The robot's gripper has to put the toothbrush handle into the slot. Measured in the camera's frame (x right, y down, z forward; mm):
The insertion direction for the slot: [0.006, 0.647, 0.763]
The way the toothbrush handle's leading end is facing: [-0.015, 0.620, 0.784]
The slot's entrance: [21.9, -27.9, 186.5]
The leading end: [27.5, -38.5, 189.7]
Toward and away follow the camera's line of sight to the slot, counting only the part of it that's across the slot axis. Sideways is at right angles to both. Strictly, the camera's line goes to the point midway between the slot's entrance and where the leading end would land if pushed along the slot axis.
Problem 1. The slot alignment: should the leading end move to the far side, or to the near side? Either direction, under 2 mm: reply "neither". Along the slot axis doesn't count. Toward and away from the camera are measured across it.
near side
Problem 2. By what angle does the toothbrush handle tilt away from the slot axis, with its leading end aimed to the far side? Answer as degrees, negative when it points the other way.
+2
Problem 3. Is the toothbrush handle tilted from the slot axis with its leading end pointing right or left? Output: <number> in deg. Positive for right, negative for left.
-1
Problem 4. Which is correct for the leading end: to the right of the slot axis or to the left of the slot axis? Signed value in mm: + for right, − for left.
+3.9
